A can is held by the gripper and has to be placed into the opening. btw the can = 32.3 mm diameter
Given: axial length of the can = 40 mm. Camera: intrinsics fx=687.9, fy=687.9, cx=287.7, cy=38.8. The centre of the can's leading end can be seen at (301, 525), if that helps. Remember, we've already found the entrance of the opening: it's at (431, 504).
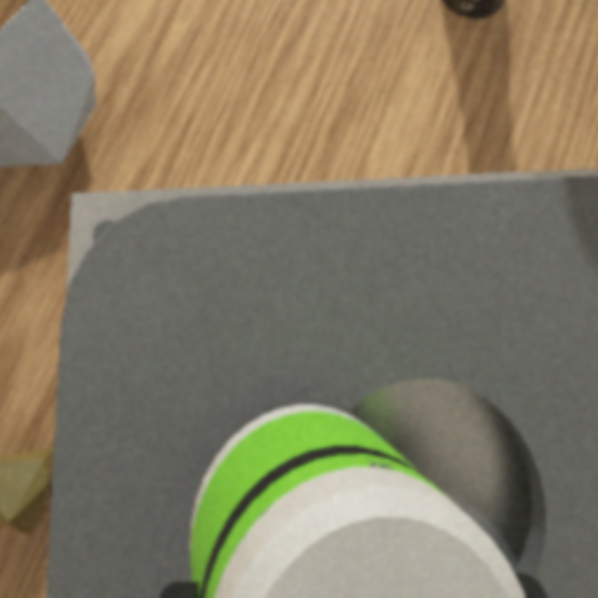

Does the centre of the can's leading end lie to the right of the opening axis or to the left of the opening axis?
Left

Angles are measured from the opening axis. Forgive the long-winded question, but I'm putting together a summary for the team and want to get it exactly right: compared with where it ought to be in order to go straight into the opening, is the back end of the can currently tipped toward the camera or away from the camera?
Away

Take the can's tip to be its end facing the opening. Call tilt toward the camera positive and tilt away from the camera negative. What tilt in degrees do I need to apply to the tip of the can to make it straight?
-5°

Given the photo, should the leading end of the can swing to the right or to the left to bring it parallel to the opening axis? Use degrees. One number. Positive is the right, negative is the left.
+9

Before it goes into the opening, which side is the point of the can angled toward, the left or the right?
It's angled toward the left.

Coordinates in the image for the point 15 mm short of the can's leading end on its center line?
(324, 572)

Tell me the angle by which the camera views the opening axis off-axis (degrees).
18 degrees

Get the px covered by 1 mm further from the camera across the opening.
7.7

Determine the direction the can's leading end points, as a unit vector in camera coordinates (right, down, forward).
[-0.18, 0.28, 0.94]

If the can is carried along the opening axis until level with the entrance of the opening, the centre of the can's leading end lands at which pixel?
(300, 516)
